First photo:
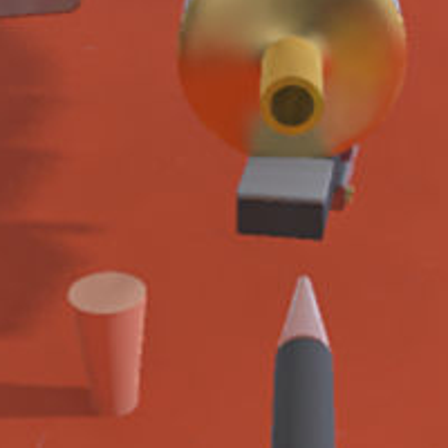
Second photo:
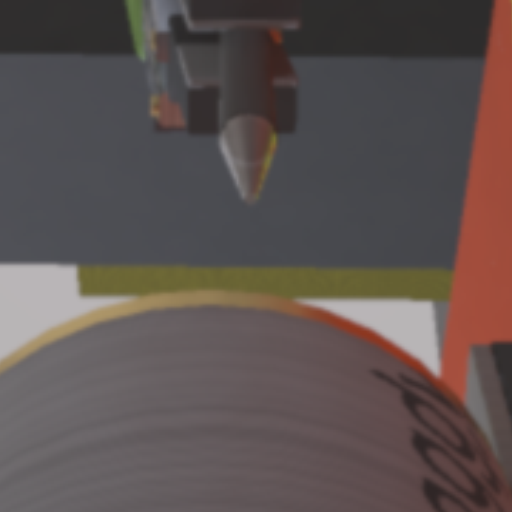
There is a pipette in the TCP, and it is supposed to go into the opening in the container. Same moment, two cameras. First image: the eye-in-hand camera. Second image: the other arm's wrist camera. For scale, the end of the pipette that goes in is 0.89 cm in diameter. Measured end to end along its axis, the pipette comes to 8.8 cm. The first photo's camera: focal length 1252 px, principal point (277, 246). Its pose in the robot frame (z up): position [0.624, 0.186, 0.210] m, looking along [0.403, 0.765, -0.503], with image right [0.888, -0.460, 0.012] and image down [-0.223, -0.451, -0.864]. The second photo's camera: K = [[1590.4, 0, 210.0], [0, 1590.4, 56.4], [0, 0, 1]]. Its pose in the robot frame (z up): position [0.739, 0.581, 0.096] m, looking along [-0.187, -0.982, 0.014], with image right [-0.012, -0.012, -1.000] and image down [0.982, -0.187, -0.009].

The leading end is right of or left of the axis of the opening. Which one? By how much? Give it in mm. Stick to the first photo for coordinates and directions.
Right, 1.8 mm
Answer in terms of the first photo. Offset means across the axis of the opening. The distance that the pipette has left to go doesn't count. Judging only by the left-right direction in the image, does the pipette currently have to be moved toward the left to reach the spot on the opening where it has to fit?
Yes
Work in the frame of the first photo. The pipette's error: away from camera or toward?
Away from the camera.
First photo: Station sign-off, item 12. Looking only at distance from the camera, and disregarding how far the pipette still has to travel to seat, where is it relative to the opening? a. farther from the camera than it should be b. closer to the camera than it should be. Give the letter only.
a
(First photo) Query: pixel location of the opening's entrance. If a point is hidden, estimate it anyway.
(292, 106)
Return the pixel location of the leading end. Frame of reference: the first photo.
(303, 280)
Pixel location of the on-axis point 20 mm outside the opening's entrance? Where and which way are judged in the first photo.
(292, 144)
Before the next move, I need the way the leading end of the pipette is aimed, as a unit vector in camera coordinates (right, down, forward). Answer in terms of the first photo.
[0.02, -0.50, 0.87]
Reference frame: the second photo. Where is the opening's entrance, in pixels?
(210, 410)
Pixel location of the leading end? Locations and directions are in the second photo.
(250, 198)
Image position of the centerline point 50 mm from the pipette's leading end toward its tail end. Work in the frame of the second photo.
(246, 87)
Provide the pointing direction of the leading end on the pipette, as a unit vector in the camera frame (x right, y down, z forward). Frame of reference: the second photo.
[-0.01, 0.31, -0.95]
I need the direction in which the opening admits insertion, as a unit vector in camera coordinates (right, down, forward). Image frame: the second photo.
[0.00, 0.29, -0.96]
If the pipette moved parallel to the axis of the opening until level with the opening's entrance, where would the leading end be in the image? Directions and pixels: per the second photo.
(264, 427)
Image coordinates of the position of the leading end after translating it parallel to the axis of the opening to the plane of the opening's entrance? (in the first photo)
(300, 130)
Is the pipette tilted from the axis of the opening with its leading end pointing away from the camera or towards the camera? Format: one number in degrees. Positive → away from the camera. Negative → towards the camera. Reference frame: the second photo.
1
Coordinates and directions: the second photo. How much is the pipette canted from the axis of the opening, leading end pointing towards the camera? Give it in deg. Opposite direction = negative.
-1
